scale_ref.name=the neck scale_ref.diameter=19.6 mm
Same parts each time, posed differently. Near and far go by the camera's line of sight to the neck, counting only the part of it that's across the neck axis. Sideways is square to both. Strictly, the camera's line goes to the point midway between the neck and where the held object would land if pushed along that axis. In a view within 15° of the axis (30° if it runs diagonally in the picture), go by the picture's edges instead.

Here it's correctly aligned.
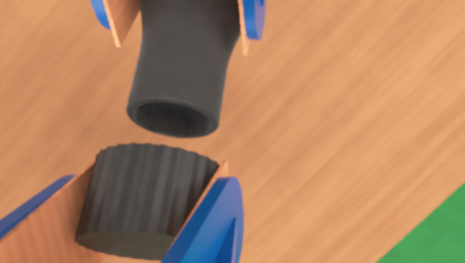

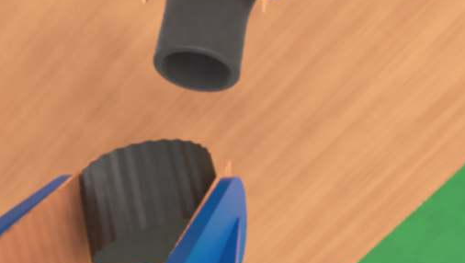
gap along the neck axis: 25 mm

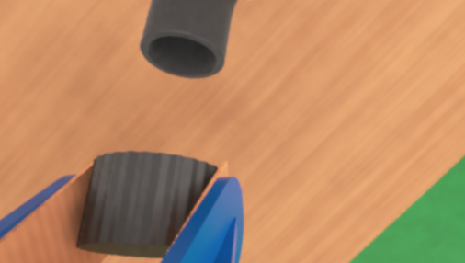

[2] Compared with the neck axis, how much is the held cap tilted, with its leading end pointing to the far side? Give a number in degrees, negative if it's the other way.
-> -6
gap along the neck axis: 31 mm

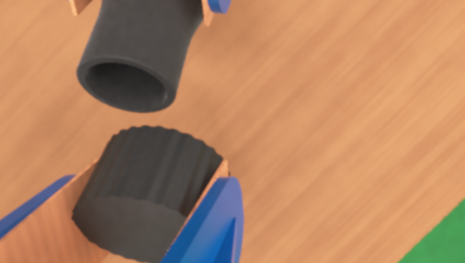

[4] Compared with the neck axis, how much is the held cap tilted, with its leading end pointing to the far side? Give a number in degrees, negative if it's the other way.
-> 7
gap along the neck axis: 13 mm

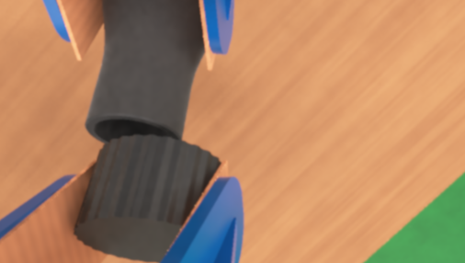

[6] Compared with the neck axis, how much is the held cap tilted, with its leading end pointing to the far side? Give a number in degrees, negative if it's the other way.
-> 6
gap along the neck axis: 7 mm

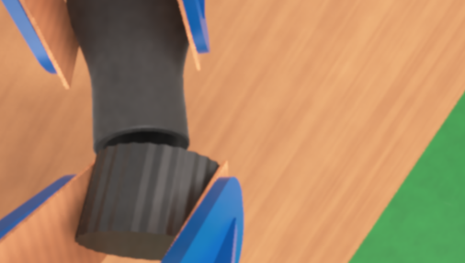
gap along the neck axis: 7 mm
